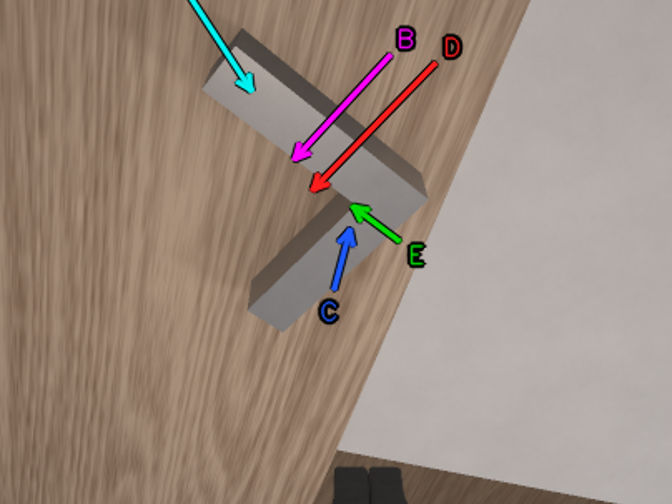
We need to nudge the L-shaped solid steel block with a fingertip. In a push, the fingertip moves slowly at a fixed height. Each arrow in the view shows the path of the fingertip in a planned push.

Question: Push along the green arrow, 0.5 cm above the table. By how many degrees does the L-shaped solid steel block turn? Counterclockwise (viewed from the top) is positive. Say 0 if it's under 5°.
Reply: 0
